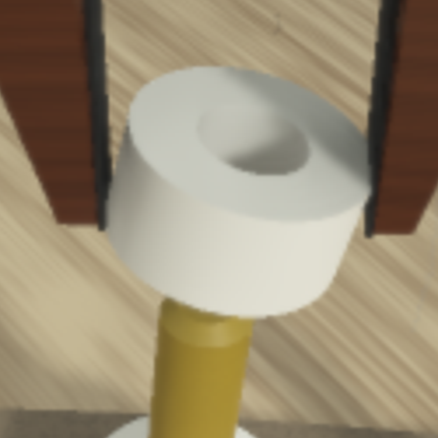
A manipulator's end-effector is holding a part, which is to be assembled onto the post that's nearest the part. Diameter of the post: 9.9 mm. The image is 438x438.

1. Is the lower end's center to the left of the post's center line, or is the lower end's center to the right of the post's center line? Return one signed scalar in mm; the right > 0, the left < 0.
0
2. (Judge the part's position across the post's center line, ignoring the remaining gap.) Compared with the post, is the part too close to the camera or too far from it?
Too close
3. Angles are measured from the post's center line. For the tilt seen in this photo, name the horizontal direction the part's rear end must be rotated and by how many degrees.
Left, 8°
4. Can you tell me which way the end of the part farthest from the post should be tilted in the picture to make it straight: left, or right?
Left
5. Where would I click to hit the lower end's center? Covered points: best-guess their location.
[221, 235]
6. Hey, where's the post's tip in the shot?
[208, 302]
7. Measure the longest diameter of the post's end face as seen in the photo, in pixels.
62 px
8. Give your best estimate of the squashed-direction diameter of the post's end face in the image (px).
41 px
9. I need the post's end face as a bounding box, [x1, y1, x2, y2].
[177, 282, 238, 323]
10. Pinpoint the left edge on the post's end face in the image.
[177, 299]
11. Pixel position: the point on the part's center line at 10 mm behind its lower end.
[247, 158]
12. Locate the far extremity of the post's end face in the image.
[210, 282]
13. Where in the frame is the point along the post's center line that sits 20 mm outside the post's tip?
[227, 152]
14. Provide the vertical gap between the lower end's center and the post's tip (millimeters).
12 mm
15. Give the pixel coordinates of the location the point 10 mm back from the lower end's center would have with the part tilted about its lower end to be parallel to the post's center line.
[231, 155]
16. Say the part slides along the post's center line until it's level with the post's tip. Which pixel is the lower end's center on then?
[210, 320]
